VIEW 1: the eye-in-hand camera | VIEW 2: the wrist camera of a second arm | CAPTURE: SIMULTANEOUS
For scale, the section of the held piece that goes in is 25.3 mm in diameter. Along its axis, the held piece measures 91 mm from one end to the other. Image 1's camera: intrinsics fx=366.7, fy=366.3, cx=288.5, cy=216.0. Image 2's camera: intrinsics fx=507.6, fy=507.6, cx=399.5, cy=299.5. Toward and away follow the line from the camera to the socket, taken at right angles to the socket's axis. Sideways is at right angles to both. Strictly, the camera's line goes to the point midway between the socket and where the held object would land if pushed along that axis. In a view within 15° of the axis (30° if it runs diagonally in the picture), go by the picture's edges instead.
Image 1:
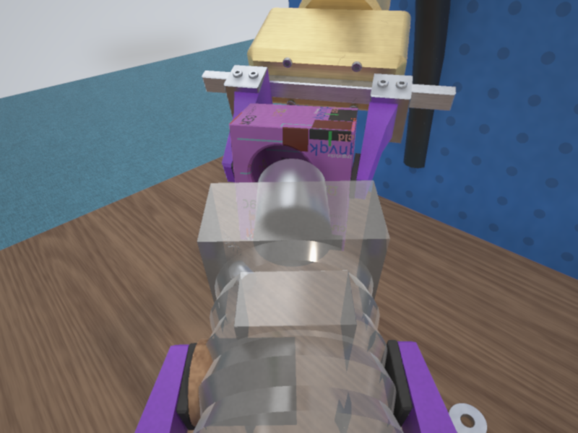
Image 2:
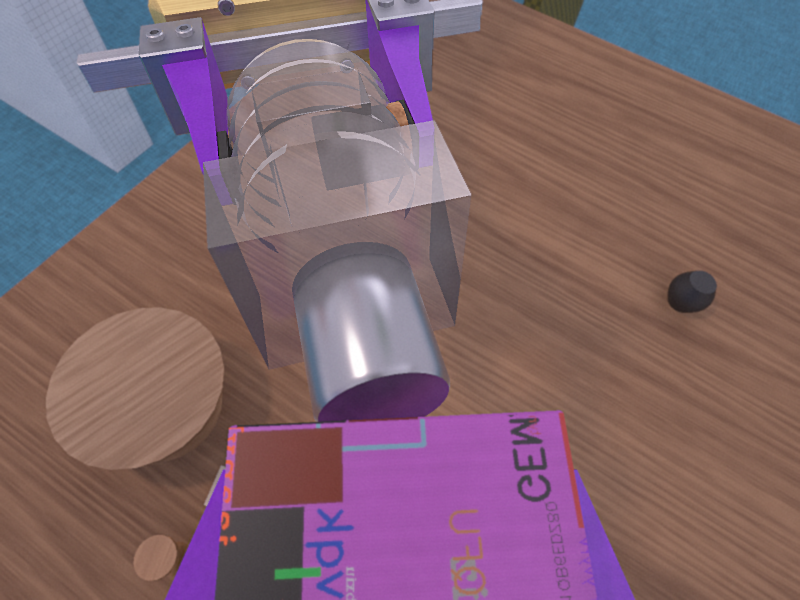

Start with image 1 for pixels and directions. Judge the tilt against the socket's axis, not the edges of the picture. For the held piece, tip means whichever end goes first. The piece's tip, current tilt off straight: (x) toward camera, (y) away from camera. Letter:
x
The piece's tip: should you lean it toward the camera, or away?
away
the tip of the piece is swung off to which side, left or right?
left
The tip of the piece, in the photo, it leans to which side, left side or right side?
left
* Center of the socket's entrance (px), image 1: (281, 177)
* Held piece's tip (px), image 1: (291, 185)
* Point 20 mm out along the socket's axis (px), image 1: (268, 202)
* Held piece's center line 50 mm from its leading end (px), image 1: (294, 299)
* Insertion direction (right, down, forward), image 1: [0.20, -0.53, 0.83]
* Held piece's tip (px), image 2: (384, 407)
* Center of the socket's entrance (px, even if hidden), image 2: (417, 439)
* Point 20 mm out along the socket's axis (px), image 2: (410, 331)
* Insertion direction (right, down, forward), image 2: [0.05, 0.91, -0.41]
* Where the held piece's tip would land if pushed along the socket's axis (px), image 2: (386, 441)
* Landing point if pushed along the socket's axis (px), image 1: (294, 178)
